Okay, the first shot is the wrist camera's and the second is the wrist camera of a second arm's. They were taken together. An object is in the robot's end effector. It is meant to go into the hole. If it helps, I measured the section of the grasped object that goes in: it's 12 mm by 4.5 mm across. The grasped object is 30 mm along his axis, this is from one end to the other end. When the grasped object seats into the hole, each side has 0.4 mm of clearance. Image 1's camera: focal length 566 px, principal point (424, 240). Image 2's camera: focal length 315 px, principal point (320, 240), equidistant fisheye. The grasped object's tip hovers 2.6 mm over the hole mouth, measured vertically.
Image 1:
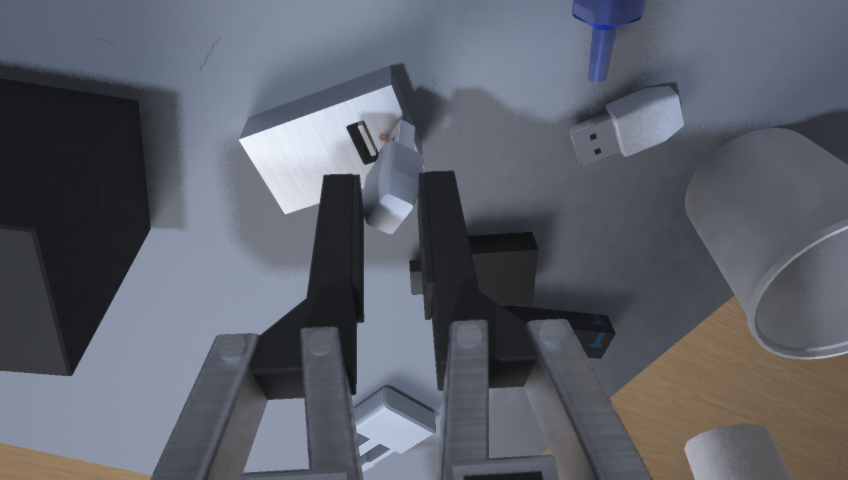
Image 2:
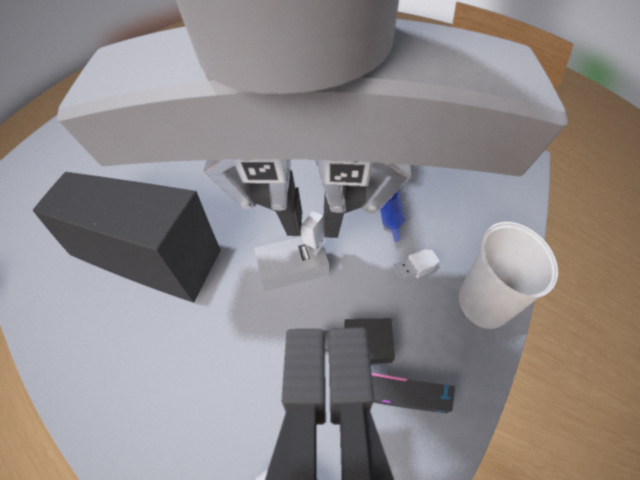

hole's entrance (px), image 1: (363, 143)
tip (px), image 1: (396, 139)
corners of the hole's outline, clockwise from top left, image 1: (345, 126), (363, 119), (381, 159), (364, 165)
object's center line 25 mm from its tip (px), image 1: (390, 200)
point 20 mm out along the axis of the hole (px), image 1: (361, 182)
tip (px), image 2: (317, 247)
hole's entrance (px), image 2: (303, 252)
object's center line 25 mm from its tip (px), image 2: (313, 225)
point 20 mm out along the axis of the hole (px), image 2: (302, 232)
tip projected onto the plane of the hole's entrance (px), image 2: (317, 249)
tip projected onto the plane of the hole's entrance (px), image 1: (396, 134)
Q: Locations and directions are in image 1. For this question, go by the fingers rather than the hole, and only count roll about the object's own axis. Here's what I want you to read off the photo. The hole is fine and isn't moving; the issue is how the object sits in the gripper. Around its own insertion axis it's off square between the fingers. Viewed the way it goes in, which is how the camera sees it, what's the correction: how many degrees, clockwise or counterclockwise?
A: 30 degrees counterclockwise
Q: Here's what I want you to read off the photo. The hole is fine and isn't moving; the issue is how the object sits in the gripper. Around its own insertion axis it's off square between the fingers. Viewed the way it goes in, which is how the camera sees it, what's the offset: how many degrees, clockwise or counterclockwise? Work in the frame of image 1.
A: 30 degrees clockwise
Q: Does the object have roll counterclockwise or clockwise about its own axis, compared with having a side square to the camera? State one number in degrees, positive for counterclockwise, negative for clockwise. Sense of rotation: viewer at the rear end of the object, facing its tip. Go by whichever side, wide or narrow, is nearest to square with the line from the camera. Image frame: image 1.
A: -24
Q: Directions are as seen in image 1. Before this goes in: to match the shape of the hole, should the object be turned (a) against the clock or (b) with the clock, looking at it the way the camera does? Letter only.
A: a
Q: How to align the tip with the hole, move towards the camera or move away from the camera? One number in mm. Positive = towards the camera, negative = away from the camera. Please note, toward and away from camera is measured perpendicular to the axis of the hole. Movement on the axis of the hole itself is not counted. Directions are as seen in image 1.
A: -3
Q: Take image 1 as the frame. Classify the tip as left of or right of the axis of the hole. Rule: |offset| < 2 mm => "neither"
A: right
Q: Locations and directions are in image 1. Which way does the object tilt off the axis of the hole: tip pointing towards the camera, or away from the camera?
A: towards
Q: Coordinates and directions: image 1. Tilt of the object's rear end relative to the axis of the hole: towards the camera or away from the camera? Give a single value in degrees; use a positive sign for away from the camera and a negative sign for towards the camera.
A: 7
